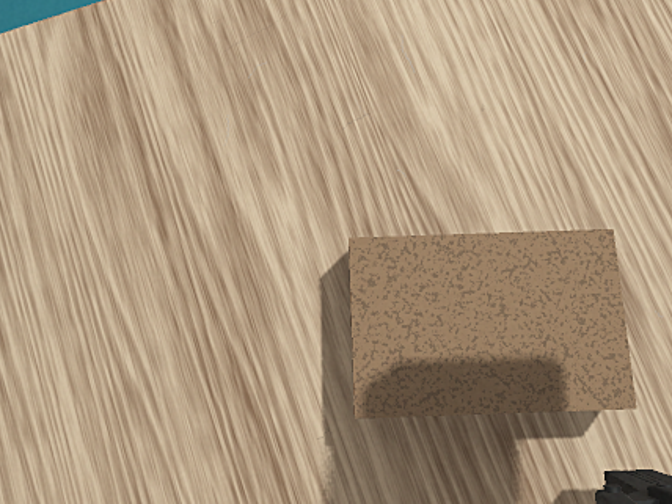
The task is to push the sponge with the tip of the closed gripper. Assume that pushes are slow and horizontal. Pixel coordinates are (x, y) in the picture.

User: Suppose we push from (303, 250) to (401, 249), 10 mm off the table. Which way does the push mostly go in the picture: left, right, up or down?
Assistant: right

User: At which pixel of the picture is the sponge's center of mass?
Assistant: (480, 322)

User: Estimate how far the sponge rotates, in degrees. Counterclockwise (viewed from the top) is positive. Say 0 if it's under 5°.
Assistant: -12
